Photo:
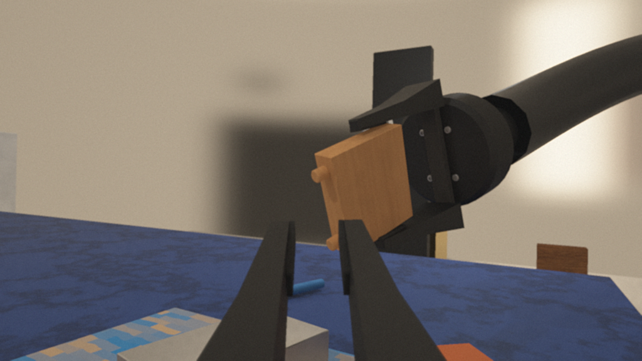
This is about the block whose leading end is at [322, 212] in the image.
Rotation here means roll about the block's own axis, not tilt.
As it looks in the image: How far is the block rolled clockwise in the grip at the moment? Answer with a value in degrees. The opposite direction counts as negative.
11

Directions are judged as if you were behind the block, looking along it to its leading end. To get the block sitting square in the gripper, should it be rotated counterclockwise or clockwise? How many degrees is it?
Clockwise, 11°

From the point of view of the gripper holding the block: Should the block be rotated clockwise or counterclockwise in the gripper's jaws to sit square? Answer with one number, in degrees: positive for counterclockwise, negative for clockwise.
-11

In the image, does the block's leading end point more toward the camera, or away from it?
Toward
